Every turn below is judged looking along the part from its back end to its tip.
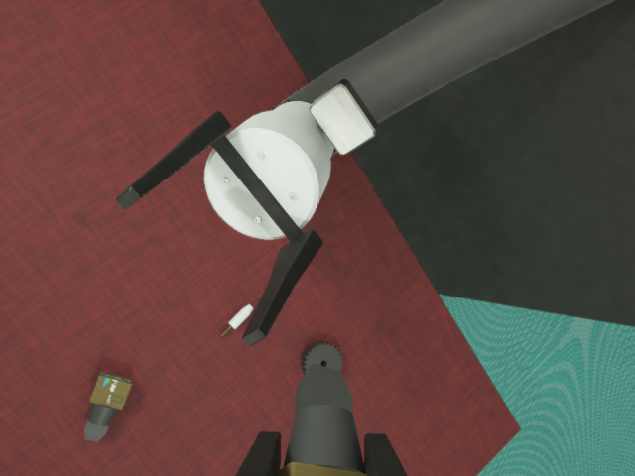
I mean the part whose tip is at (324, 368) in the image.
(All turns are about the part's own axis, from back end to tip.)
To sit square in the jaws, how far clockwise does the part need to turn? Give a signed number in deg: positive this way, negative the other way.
-26
